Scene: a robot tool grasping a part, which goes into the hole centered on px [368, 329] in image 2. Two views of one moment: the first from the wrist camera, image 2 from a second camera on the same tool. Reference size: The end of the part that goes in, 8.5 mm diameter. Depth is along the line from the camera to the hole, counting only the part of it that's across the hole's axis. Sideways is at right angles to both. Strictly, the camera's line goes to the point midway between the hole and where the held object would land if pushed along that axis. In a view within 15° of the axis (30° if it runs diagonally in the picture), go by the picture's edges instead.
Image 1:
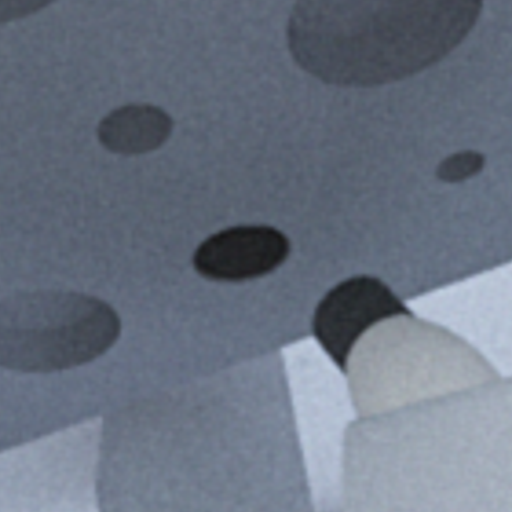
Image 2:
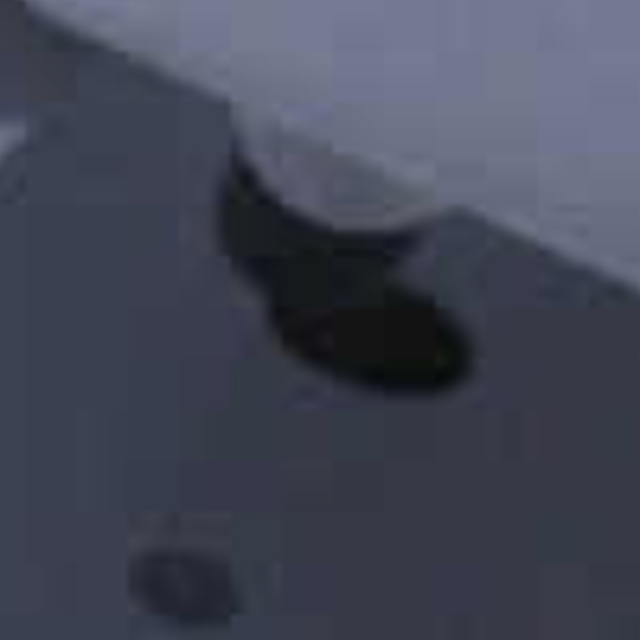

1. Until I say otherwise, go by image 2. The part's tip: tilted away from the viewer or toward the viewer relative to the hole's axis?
Away
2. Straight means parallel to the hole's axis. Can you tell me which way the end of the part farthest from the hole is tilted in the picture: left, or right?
Right
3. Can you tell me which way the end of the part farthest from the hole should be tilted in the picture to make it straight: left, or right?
Left
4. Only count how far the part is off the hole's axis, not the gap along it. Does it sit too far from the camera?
No.
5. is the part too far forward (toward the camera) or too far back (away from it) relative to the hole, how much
too far forward, 8.2 mm
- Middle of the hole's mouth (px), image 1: [241, 255]
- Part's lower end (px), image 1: [349, 311]
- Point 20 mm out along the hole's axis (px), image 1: [276, 433]
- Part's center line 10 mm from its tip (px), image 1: [404, 373]
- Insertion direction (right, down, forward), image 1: [-0.14, -0.89, 0.43]
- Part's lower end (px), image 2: [309, 228]
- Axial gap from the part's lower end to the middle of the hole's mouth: 9.2 mm
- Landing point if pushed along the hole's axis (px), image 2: [260, 402]
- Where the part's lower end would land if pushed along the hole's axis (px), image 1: [331, 232]
